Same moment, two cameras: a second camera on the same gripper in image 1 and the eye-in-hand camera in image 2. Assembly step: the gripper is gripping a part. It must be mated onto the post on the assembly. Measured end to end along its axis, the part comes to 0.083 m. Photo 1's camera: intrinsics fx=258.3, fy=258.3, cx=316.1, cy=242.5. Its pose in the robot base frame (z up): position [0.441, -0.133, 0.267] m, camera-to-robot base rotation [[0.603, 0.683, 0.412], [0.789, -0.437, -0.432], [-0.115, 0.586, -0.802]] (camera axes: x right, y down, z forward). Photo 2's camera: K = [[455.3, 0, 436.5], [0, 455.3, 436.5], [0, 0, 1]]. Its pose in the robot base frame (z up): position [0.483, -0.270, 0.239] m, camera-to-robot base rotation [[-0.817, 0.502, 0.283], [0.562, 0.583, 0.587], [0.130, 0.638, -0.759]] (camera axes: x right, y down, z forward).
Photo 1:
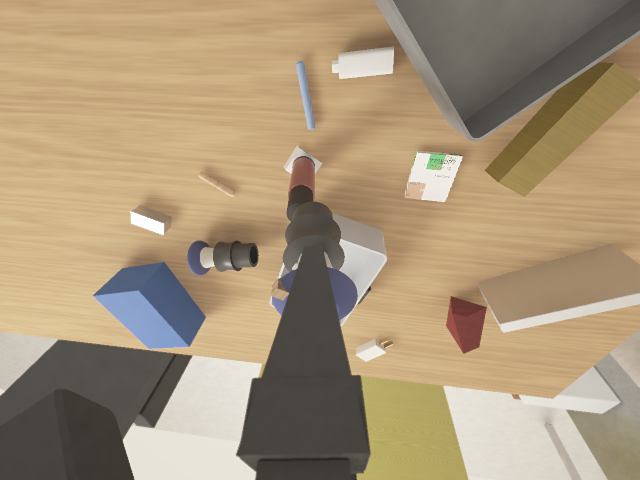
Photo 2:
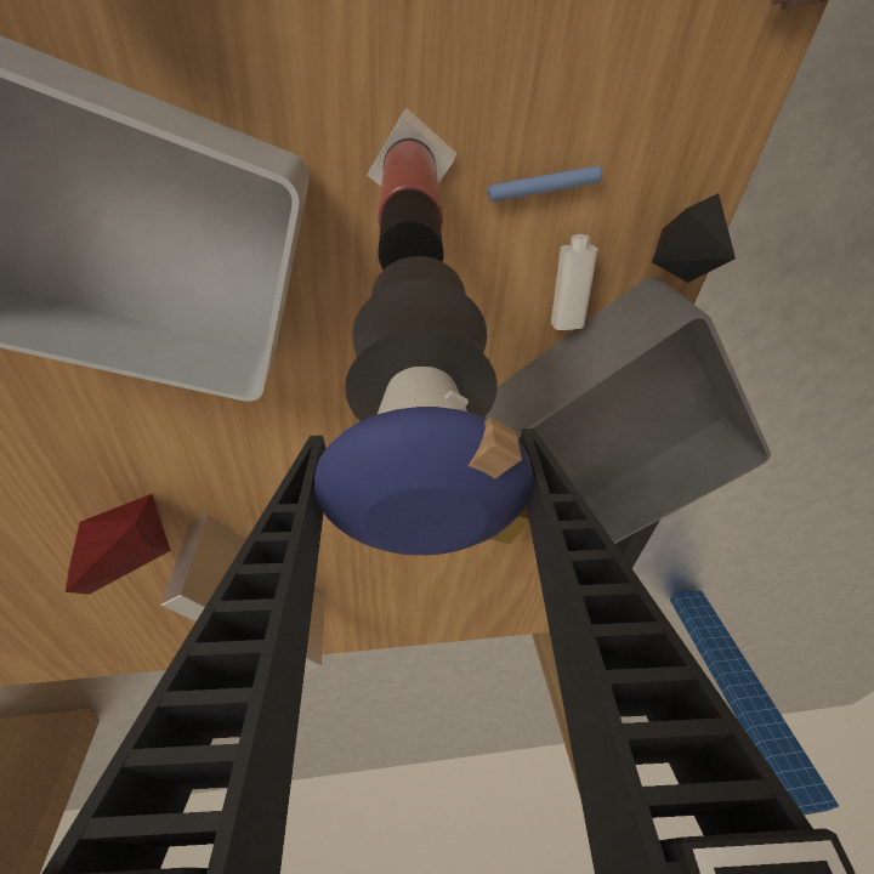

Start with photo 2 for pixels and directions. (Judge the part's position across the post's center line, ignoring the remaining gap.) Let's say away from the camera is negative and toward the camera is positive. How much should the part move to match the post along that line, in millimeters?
+10.6 mm

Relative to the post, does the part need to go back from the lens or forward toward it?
Forward toward the lens, 10.6 mm.

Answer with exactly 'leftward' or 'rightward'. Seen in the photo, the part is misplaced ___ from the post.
rightward

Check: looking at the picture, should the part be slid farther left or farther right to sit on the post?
Farther left
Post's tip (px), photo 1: [299, 214]
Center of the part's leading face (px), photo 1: [312, 218]
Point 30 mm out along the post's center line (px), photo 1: [297, 238]
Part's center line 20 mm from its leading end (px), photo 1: [313, 235]
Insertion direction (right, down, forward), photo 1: [0.00, -0.65, 0.76]
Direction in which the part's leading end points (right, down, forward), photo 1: [-0.03, -0.65, 0.76]
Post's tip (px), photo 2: [411, 255]
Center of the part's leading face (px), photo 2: [418, 301]
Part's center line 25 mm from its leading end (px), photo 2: [420, 348]
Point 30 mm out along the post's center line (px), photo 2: [411, 303]
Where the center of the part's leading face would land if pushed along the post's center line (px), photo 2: [418, 285]
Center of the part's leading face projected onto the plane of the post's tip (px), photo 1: [312, 211]

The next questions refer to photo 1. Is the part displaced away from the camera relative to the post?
No

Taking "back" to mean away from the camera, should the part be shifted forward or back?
back

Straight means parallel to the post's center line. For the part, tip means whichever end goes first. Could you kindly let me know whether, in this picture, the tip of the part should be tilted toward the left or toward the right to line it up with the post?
The tip should be tilted toward the right.

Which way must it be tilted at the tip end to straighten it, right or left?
right
